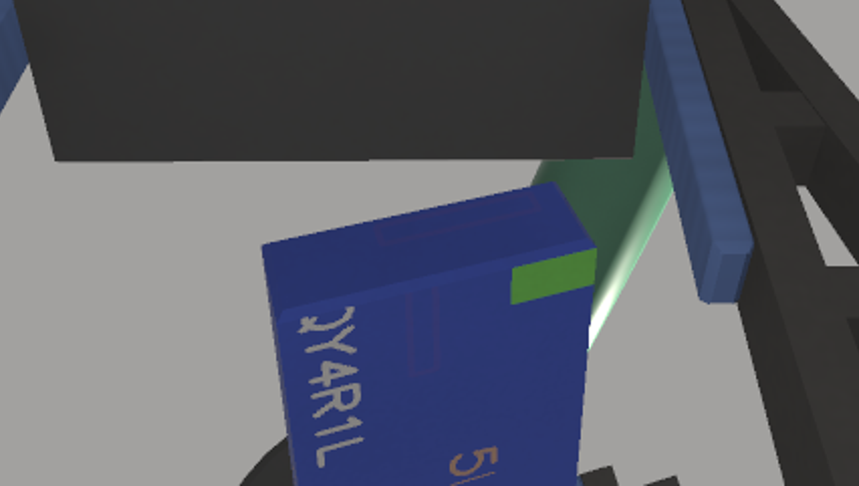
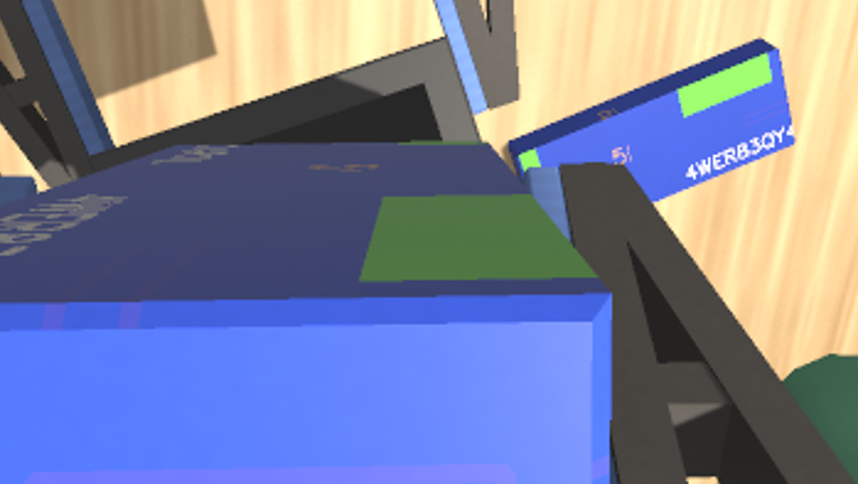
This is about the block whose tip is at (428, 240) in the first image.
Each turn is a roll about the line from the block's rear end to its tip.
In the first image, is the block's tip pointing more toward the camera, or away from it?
Toward
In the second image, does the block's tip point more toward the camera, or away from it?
Away
